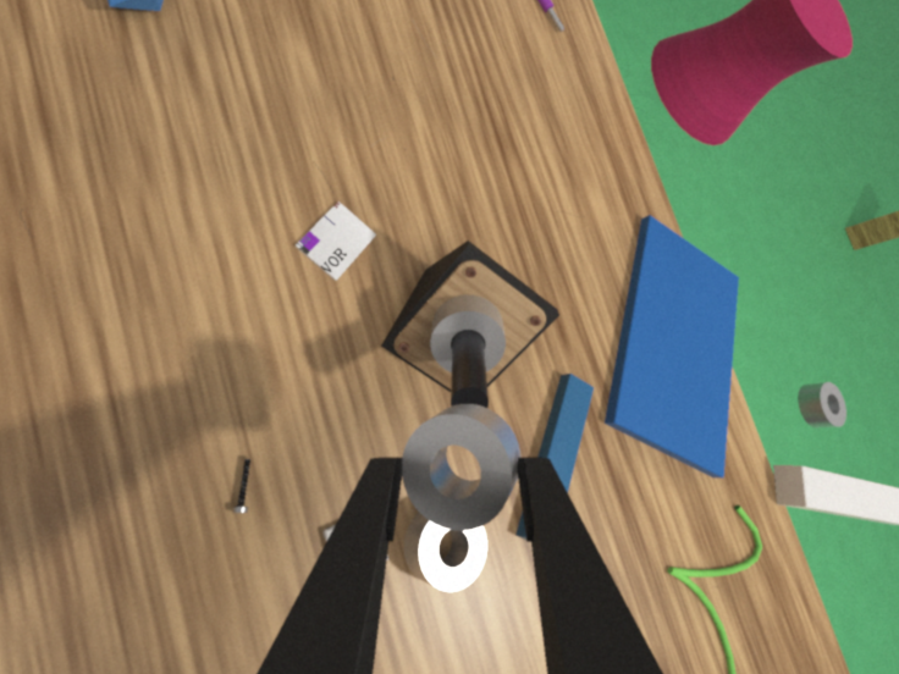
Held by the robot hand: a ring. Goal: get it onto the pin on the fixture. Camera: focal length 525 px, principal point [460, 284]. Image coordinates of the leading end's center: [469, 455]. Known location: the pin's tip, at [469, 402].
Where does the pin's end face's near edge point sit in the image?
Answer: [469, 387]
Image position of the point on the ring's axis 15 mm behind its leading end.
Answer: [456, 470]
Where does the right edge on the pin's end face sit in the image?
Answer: [488, 402]
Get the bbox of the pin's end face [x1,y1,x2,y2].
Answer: [450, 387, 488, 418]
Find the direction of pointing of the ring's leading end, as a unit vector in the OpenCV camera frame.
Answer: [0.27, 0.04, 0.96]
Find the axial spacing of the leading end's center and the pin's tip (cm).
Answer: 2.74 cm
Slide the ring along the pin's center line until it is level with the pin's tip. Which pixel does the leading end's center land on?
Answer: [468, 401]
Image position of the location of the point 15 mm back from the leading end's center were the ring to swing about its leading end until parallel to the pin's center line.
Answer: [470, 493]
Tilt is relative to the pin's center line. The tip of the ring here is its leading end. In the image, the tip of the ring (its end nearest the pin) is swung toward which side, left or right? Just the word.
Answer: right
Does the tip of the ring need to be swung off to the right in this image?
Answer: No.
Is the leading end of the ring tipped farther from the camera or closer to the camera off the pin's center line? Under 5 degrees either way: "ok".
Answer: Farther
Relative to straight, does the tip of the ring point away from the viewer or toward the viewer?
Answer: away
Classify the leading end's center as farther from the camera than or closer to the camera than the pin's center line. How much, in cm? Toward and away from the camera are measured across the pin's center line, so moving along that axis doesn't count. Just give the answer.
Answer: Closer, 0.05 cm
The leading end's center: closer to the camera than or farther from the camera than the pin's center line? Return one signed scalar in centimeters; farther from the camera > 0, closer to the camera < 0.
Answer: -0.05
